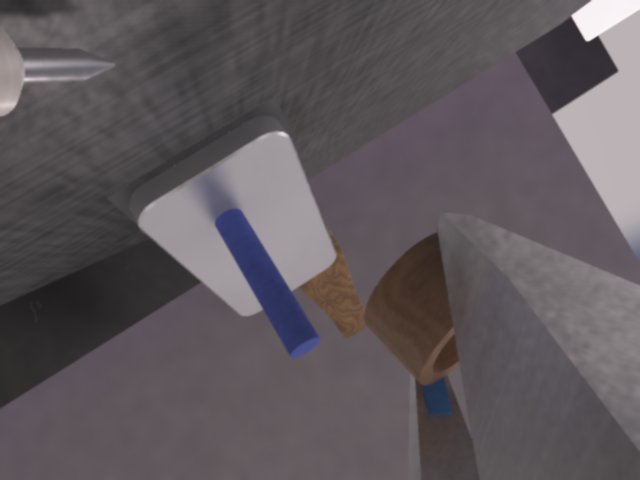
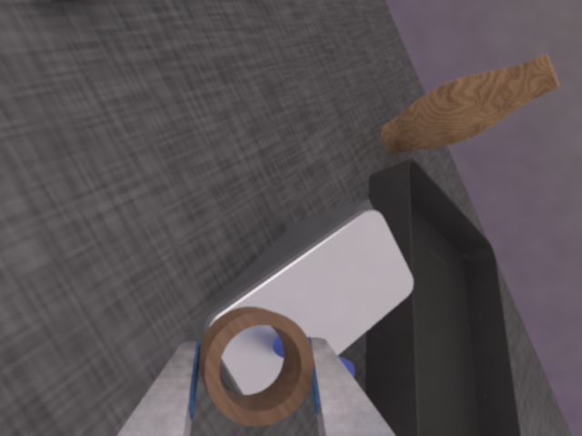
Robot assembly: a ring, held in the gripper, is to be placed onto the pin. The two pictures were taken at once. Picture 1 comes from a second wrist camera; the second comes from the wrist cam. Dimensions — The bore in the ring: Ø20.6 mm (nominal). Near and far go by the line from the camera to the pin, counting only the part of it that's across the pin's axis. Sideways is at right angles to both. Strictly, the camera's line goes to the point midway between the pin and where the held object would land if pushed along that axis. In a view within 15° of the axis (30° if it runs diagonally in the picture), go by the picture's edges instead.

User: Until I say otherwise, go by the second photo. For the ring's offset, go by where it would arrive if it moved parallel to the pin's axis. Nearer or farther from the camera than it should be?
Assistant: nearer
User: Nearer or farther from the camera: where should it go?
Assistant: farther
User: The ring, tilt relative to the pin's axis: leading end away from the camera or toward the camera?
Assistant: Away
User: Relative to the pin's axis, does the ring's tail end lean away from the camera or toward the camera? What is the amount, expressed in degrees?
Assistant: Toward, 10°
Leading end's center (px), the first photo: [413, 280]
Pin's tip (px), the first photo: [305, 348]
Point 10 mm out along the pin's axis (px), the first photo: [325, 381]
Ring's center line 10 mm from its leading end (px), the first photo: [447, 312]
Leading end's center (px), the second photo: [248, 356]
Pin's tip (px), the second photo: [343, 373]
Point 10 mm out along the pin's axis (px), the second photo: [360, 381]
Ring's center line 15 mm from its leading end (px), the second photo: [260, 366]
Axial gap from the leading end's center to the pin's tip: 8 mm
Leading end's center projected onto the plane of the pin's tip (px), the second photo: [238, 350]
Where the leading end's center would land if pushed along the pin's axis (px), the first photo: [391, 252]
